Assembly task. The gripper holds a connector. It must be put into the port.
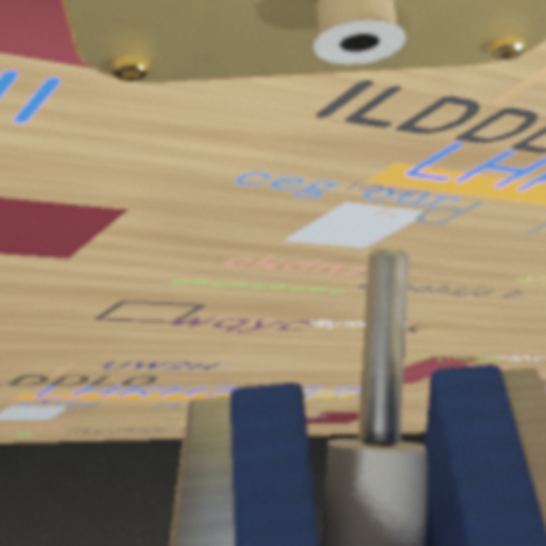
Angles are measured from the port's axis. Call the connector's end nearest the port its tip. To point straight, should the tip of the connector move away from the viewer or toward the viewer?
away
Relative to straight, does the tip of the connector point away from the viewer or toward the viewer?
toward
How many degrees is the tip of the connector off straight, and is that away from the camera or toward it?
12°, toward the camera
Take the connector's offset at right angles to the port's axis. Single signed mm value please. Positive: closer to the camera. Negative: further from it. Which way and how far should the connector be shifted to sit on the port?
0.8
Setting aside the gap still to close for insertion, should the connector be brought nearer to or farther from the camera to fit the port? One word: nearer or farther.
nearer
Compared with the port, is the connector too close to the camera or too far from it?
Too far
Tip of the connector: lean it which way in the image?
Left
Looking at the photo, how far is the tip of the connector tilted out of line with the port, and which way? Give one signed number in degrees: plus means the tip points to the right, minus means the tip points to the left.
10°
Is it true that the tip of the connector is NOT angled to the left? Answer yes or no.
yes
